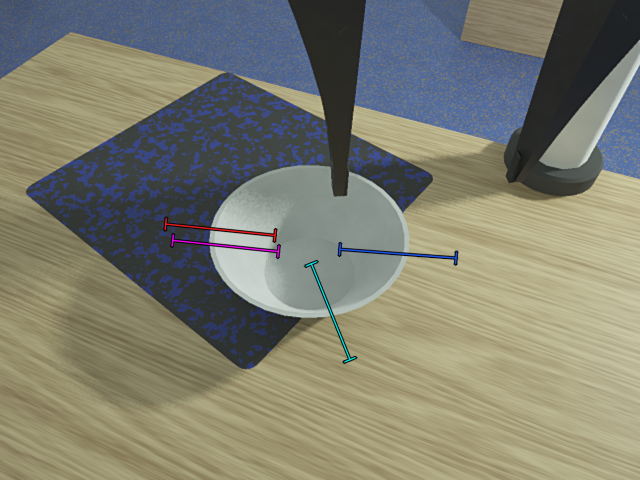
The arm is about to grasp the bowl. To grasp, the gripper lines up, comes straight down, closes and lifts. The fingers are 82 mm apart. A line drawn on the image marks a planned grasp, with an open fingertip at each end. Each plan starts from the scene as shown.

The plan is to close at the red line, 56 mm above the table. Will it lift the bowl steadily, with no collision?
No.

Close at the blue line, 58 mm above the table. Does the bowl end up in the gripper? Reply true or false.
false
